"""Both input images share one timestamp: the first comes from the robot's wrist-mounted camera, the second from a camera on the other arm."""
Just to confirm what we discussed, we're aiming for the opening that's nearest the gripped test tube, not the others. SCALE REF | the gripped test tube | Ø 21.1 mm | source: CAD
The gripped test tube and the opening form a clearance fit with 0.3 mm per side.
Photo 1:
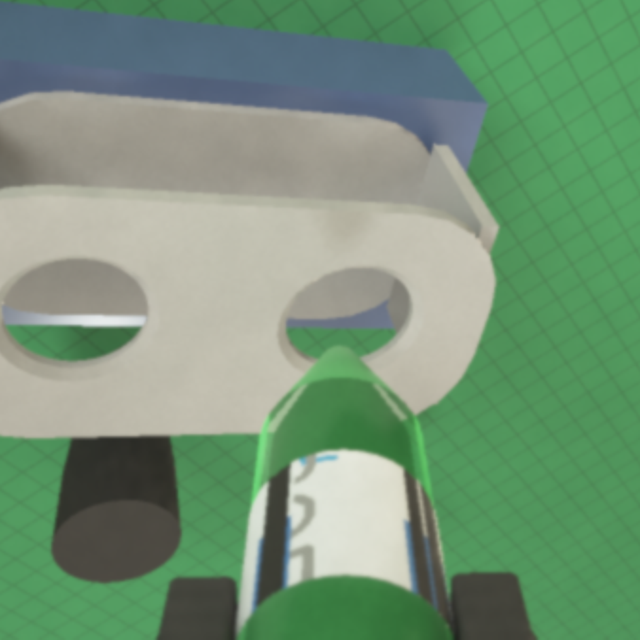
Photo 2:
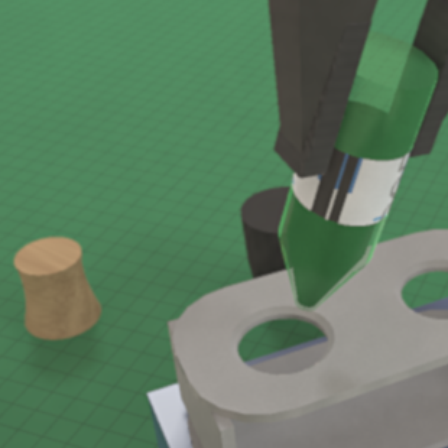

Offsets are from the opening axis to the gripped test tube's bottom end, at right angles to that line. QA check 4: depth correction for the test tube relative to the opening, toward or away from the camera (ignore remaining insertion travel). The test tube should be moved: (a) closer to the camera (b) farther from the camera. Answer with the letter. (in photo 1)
b
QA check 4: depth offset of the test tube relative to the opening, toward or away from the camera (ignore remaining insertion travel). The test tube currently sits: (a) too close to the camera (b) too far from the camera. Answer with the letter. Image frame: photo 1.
a
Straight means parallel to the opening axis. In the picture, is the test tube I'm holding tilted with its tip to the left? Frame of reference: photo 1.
No
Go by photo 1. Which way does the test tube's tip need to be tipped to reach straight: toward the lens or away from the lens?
Toward the lens, by 14°.
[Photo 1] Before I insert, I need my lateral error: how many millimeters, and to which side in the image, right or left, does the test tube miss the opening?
3 mm, left
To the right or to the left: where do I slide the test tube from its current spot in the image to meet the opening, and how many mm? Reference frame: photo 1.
To the right, 3 mm
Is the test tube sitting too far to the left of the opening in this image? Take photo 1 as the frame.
Yes
